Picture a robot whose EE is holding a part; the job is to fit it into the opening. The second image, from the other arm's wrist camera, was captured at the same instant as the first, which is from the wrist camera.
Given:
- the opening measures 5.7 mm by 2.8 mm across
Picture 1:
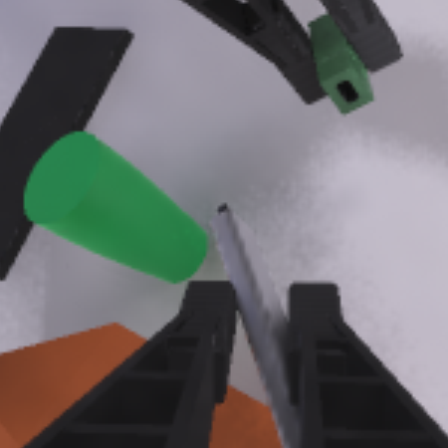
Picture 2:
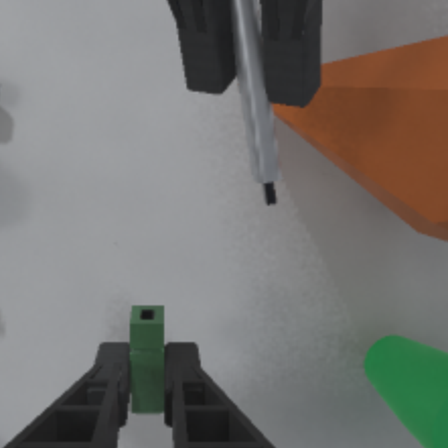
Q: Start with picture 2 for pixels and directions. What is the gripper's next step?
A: Tilt the part's rear end 11 degrees right and 3 degrees to the near side, pivoting on its tip. Shift the part 26.5 mm left and 7.6 mm to the far side. Then push it straight in.
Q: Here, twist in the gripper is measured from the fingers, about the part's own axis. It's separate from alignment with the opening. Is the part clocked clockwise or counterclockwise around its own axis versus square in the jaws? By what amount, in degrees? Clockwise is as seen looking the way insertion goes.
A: Hard to tell from this view: probably between 19 degrees counterclockwise and 58 degrees counterclockwise. I'd look again from closer, or from another side.
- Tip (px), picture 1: (227, 212)
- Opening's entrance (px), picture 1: (347, 91)
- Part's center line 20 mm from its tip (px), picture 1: (253, 289)
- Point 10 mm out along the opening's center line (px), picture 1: (354, 121)
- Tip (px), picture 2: (270, 202)
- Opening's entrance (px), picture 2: (147, 314)
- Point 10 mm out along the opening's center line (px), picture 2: (147, 274)
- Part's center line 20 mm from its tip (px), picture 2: (256, 104)
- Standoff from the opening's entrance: 29.0 mm
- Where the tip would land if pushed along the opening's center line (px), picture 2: (263, 331)
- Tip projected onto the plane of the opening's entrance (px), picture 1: (221, 115)
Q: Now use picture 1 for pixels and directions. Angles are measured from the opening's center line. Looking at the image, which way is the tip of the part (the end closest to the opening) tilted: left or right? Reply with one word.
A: left
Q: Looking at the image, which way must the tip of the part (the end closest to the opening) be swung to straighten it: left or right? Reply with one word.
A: right
